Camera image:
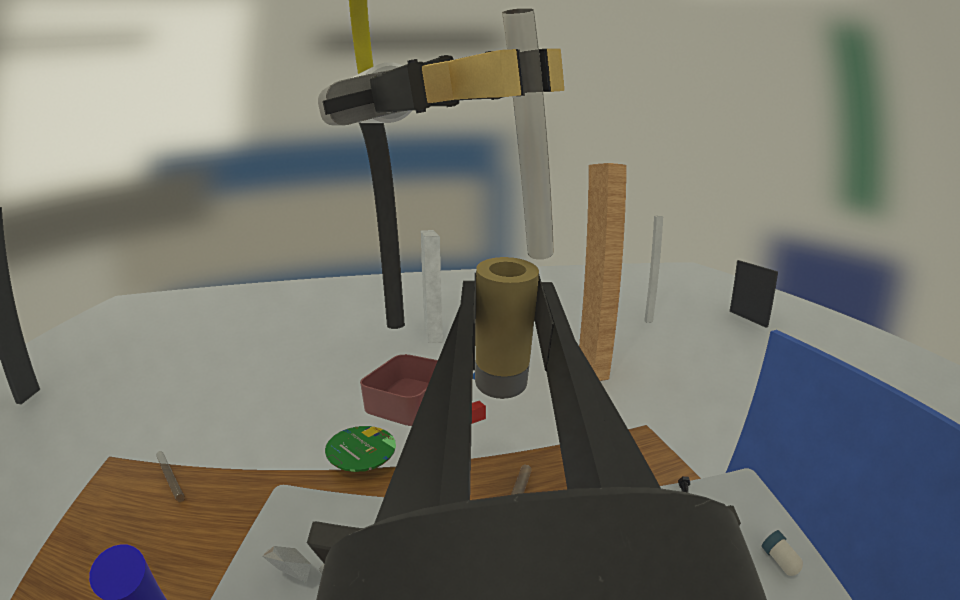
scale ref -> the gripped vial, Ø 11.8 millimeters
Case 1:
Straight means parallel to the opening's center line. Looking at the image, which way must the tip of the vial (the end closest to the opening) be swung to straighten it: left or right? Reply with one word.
left
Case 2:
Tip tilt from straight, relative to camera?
5.7° away from the camera.
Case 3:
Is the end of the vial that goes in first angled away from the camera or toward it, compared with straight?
away
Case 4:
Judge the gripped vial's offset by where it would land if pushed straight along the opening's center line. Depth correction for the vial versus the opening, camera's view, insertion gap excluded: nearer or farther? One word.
nearer
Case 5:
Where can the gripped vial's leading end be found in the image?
(540,253)
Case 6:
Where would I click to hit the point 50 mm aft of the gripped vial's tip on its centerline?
(532,141)
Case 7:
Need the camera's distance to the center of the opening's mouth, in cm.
16.0 cm
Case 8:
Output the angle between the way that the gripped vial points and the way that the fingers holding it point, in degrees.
90.0°
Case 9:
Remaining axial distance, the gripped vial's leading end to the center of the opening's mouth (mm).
3.2 mm
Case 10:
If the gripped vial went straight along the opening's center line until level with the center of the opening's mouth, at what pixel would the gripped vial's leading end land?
(540,260)
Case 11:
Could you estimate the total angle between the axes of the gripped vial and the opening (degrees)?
9.4°
